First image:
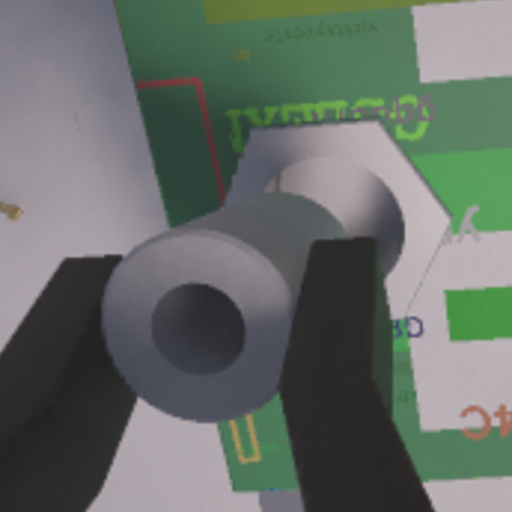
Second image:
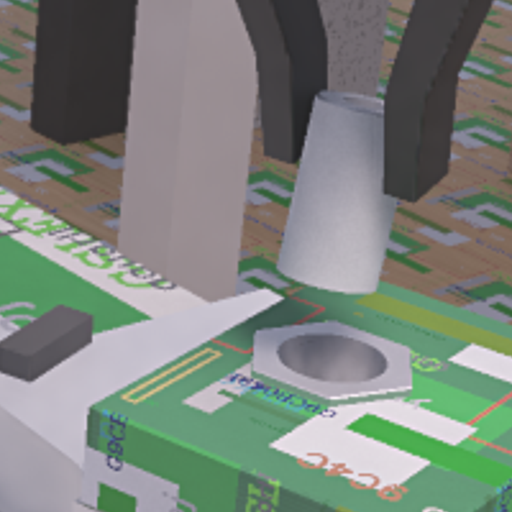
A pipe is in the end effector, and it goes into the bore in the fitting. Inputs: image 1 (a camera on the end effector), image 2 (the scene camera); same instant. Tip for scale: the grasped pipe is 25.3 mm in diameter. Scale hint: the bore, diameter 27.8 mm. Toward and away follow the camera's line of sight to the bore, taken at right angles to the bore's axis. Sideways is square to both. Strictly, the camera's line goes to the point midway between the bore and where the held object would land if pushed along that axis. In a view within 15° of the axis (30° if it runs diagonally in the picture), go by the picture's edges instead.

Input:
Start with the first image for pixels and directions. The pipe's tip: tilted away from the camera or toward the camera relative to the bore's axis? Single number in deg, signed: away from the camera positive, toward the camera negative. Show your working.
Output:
Tip at (282, 266)
30 mm back along its center line: (232, 304)
If it were straight, that would be at (241, 347)
The difference has a component of 33.3 px toward the camera
At about 6.18 px/mm, that's 33.3 / 6.18 = 5.4 mm
Its rear end leans asin(5.4 / 30) = 10° that way, so its tip points away from the camera
=> 10
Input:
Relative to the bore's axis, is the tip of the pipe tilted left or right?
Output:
right
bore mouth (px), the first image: (330, 229)
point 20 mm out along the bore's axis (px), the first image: (313, 270)
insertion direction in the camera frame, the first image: [0.02, -0.46, 0.89]
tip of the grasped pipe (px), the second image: (326, 277)
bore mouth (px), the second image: (332, 357)
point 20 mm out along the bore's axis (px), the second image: (341, 286)
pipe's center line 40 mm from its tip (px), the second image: (362, 123)
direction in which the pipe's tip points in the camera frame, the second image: [-0.18, 0.95, 0.25]
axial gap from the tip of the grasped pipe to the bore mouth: 20.2 mm
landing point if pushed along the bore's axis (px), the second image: (317, 350)
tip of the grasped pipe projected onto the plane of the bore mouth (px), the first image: (303, 225)
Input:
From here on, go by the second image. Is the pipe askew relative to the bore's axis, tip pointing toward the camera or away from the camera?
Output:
toward
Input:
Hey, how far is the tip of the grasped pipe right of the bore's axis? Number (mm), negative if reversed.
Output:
-3.9
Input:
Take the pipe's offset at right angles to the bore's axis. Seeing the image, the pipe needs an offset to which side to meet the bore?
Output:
The right
